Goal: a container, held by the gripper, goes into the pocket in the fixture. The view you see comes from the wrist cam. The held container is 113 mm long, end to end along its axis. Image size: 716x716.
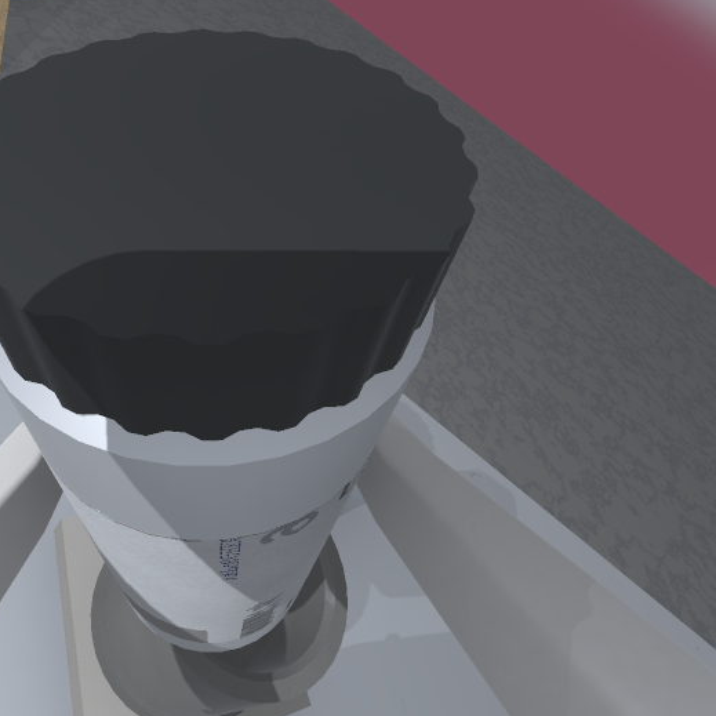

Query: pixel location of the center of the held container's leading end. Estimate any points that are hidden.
[211, 545]

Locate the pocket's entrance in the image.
[254, 568]

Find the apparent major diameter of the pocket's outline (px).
192 px

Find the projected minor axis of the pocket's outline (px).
150 px

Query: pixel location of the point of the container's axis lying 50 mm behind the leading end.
[210, 459]

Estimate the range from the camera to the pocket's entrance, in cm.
15.8 cm

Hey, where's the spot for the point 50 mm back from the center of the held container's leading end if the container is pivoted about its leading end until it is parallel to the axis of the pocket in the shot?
[319, 460]

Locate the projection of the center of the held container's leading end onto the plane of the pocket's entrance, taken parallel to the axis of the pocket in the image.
[197, 556]

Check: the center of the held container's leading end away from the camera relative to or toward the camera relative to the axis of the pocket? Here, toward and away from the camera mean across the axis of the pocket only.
Toward

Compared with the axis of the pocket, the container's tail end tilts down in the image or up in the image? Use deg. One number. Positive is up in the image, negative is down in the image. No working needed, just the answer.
12

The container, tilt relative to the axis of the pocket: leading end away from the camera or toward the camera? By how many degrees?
Away, 22°

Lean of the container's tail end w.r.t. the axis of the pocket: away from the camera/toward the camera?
Toward

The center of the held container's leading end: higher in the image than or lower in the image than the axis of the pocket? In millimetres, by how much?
Higher, 10.7 mm

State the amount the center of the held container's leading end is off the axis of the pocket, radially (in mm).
17.0 mm
